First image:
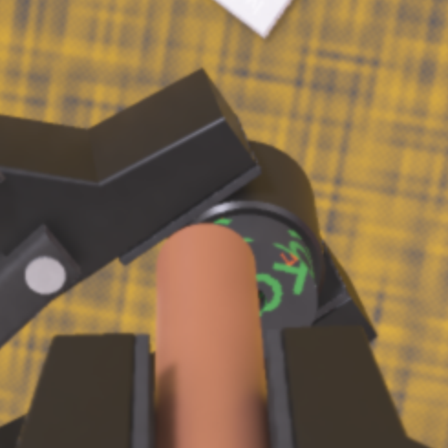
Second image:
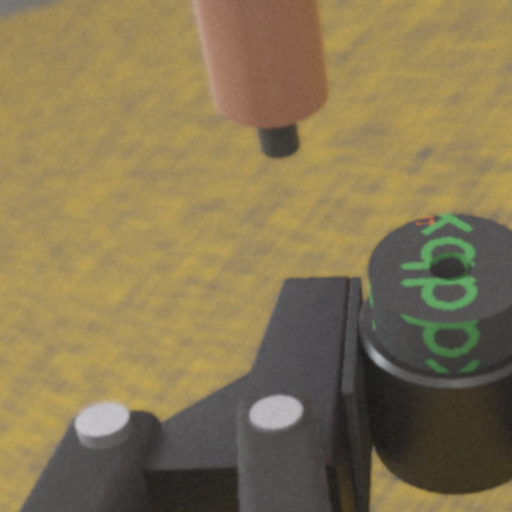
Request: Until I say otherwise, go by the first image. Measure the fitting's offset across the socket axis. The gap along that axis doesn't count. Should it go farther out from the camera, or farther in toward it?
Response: Farther out from the camera, 15 mm.
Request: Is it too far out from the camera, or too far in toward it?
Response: Too far in toward the camera, 15 mm.
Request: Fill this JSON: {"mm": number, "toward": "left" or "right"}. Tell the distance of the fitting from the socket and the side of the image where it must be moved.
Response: {"mm": 4, "toward": "right"}
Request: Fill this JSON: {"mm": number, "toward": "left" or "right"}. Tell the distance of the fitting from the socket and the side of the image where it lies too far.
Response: {"mm": 4, "toward": "left"}
